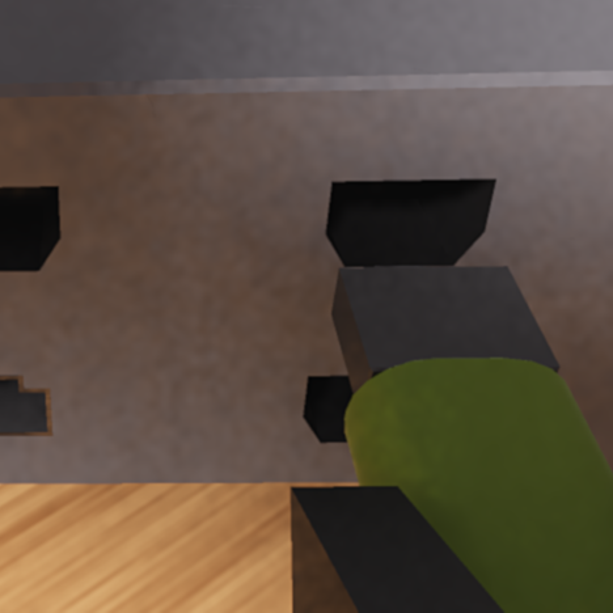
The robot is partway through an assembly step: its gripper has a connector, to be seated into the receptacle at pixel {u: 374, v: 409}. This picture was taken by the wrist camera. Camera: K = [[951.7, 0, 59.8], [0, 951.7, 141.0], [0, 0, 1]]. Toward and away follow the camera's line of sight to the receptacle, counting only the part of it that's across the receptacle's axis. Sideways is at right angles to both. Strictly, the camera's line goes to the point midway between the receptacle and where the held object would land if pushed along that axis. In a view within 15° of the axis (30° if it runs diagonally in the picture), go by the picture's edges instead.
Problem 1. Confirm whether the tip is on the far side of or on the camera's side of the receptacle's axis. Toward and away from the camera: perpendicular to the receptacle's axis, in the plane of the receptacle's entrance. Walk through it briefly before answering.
Tip at (412, 304), receptacle at (374, 409)
Gap along the axis ≈ 7.3 mm
Pushed straight in, it lands at (394, 263)
Its miss has a component of 133.7 px towards the camera
Scale that way ≈ 6.25 px/mm
Offset = 133.7 / 6.25 = 21.4 mm
Answer: camera's side
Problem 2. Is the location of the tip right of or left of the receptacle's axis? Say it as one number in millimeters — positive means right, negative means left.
8.5
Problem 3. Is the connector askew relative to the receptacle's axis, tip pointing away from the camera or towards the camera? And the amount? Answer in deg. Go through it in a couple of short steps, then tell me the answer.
Tip at (412, 304)
30 mm back along its center line: (513, 565)
If it were straight, that would be at (523, 543)
The difference has a component of 19.8 px away from the camera
At about 7.85 px/mm, that's 19.8 / 7.85 = 2.5 mm
Its back end leans asin(2.5 / 30) = 5° that way, so its tip points towards the camera
Answer: towards, 5°
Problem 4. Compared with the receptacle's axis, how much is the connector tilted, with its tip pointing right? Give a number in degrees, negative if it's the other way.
2
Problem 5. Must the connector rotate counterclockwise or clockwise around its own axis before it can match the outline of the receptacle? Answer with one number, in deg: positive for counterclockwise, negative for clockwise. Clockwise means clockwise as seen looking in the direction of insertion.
0
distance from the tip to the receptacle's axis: 23.0 mm
